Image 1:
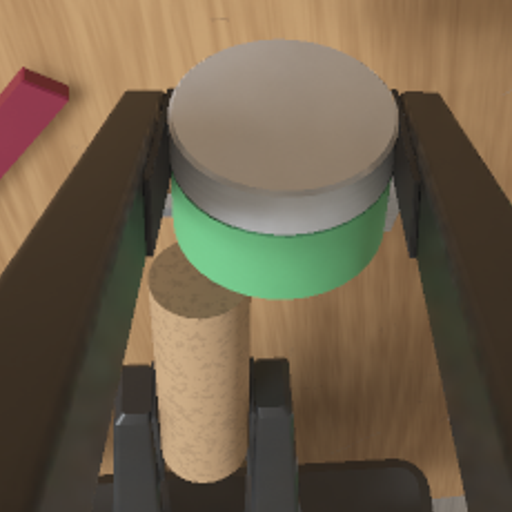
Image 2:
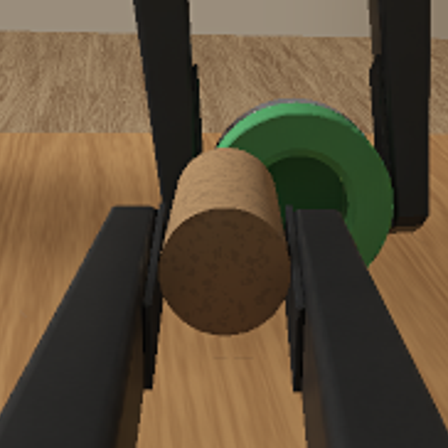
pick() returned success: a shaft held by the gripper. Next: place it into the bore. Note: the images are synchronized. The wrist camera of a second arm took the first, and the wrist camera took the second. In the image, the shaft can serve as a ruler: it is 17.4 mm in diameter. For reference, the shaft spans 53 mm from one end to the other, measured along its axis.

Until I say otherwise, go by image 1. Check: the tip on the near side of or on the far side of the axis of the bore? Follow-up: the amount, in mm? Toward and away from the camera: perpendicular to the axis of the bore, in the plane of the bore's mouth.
4.1 mm to the near side
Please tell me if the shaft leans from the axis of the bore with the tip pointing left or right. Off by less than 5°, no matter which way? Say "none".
none
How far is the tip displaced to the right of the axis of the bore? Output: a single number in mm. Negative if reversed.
-13.1
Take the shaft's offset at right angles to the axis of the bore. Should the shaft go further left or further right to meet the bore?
right
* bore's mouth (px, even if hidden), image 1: [279, 216]
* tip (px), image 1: [199, 276]
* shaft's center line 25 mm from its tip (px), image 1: [202, 362]
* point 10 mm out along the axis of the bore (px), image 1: [277, 255]
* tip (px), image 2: [226, 197]
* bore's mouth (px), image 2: [298, 206]
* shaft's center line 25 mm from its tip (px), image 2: [225, 227]
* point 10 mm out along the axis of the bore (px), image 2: [301, 217]
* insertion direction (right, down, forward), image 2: [-0.02, -0.23, 0.97]
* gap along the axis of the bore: 10.6 mm
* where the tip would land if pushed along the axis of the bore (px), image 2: [226, 186]
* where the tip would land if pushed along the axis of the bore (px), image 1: [198, 235]
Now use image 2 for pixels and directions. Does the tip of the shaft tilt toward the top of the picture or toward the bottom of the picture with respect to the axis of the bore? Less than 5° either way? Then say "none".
none
